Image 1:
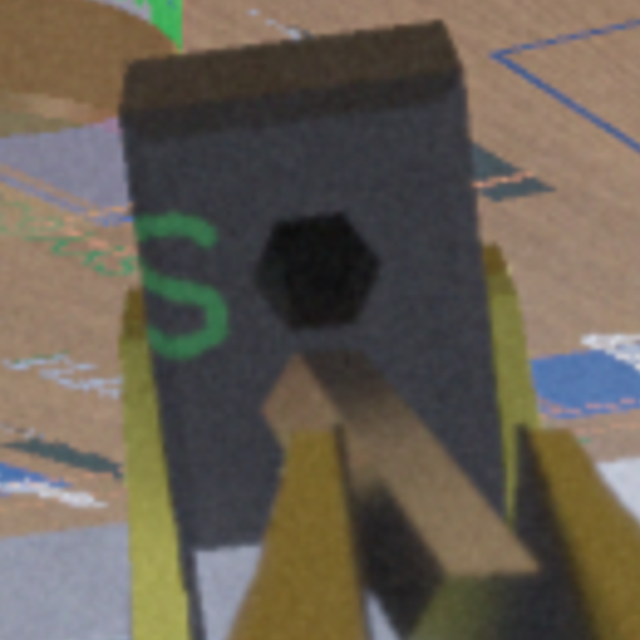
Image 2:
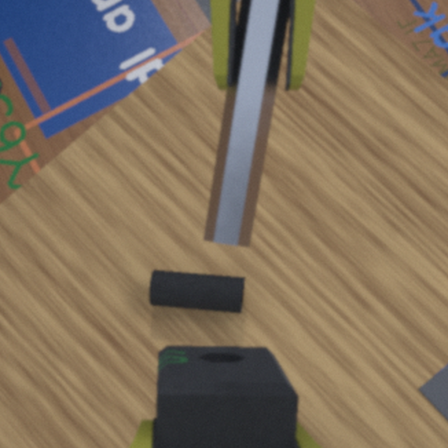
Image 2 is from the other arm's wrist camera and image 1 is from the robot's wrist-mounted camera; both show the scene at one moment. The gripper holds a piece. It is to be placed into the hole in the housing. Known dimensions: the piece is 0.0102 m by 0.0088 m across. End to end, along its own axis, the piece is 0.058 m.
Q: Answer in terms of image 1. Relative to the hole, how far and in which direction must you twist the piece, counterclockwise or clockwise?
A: Twist it 7° counterclockwise.
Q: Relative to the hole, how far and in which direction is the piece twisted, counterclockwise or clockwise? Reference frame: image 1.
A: It's twisted 7° clockwise.
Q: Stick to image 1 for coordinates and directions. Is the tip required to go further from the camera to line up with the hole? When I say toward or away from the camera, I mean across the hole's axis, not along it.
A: No
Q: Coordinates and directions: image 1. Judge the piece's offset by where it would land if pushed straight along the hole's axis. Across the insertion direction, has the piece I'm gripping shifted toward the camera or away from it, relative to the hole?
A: It has shifted away from the camera.
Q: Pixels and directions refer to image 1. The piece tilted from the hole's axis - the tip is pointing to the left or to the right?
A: Left
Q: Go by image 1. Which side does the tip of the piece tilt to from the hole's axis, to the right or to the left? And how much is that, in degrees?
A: Left, 7°
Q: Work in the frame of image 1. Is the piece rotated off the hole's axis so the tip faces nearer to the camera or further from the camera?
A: Further
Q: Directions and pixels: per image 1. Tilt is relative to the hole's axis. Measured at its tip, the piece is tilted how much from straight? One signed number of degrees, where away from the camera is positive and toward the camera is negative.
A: +3°
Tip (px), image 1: (328, 407)
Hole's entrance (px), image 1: (316, 272)
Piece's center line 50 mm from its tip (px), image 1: (464, 606)
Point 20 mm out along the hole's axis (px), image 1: (324, 338)
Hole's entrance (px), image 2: (221, 357)
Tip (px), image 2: (226, 243)
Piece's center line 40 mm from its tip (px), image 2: (259, 42)
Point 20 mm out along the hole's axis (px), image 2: (225, 269)
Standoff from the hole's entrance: 25.9 mm
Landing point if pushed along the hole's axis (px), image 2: (221, 361)
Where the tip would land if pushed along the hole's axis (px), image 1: (317, 315)
